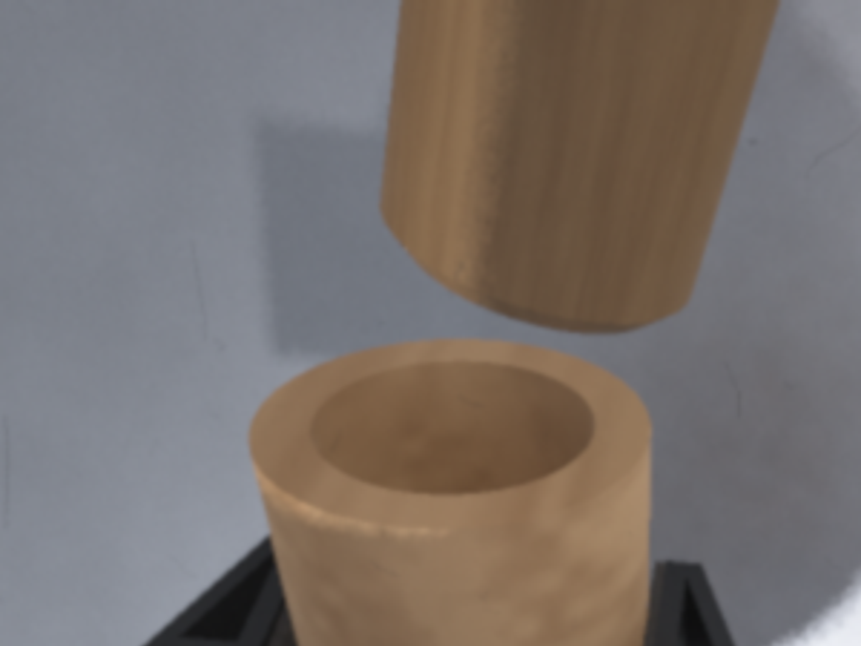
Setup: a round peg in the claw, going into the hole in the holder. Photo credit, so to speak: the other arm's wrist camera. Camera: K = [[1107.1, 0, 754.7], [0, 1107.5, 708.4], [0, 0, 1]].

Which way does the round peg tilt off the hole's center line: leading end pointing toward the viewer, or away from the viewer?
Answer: away
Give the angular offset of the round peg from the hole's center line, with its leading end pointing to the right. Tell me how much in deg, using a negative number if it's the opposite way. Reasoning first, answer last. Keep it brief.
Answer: Leading end at (537, 267)
10 mm back along its center line: (566, 127)
If it were straight, that would be at (530, 118)
The difference has a component of 35.4 px to the right
At about 14.95 px/mm, that's 35.4 / 14.95 = 2.4 mm
Its back end leans asin(2.4 / 10) = 14° that way, so its leading end points to the left
Answer: -14
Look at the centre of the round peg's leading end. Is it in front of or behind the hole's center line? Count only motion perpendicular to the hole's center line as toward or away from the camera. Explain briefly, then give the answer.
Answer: Leading end at (537, 267), hole at (456, 421)
Gap along the axis ≈ 16.0 mm
Pushed straight in, it lands at (547, 461)
Its miss has a component of 41.9 px toward the viewer
Scale that way ≈ 5.84 px/mm
Offset = 41.9 / 5.84 = 7.2 mm
Answer: in front
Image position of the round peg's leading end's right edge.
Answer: (659, 296)
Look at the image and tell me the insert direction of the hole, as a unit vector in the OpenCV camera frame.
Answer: [-0.08, 0.74, 0.67]
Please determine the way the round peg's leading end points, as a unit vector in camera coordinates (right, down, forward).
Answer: [-0.32, 0.70, 0.64]
